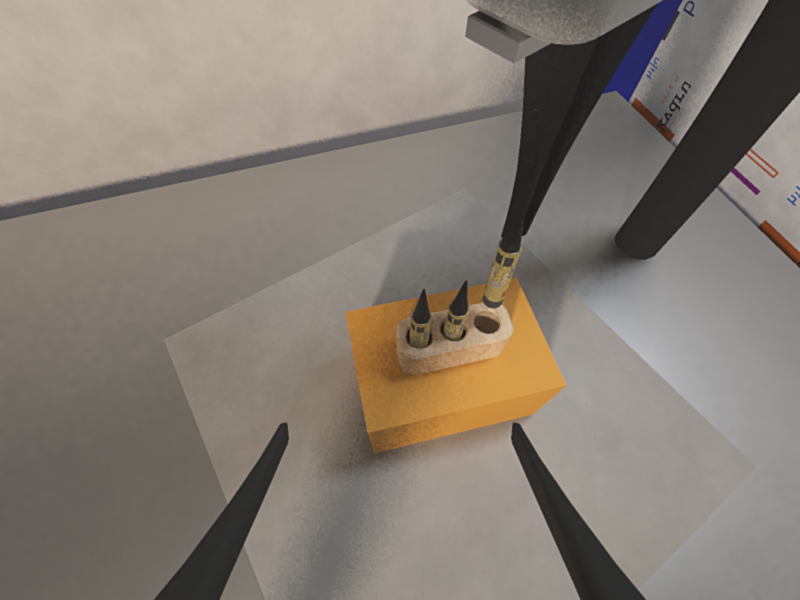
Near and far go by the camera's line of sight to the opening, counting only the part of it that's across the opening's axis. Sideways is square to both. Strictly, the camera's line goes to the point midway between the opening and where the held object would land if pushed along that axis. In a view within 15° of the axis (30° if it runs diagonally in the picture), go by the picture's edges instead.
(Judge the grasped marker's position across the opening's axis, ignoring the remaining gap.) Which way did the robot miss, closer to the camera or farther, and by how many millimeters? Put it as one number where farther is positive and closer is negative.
+5.2 mm

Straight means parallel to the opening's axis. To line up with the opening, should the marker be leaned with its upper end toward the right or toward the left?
Its upper end should be leaned toward the right.

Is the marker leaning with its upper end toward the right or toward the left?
Its upper end is leaning toward the left.

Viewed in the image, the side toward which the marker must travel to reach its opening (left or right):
Right

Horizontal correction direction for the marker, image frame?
right

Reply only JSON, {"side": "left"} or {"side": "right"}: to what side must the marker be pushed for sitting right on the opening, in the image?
{"side": "right"}

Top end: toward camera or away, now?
away
